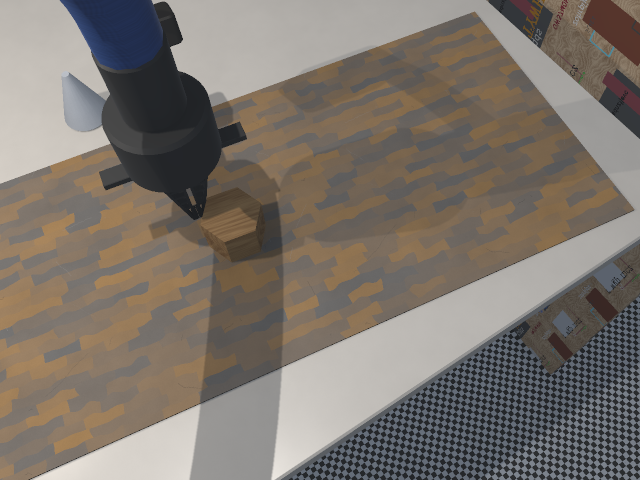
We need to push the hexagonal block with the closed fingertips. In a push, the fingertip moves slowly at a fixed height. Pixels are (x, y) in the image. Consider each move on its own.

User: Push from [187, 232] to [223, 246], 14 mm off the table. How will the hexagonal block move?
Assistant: It slides, and turns counterclockwise by about 40° (seen from above).

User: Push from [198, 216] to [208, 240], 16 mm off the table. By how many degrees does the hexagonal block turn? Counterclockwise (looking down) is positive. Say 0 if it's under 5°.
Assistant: 21

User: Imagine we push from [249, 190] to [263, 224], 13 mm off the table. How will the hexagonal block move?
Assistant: It slides, and turns clockwise by about 40° (seen from above).

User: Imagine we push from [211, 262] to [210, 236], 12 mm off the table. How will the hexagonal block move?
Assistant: It slides, and turns clockwise by about 25° (seen from above).

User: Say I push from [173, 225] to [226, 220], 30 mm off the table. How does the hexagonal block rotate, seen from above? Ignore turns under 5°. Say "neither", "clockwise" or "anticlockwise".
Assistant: neither
